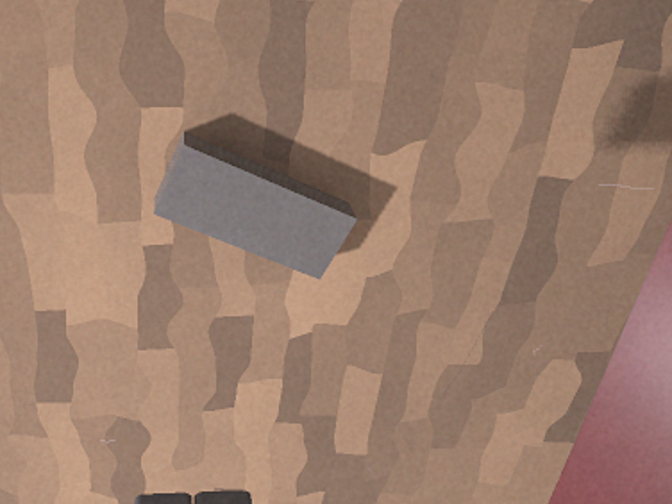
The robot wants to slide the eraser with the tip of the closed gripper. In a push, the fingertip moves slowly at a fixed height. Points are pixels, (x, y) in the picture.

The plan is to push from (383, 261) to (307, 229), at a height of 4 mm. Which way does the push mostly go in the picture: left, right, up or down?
left

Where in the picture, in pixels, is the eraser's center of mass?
(254, 208)

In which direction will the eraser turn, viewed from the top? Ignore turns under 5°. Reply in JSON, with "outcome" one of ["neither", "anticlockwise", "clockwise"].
{"outcome": "neither"}
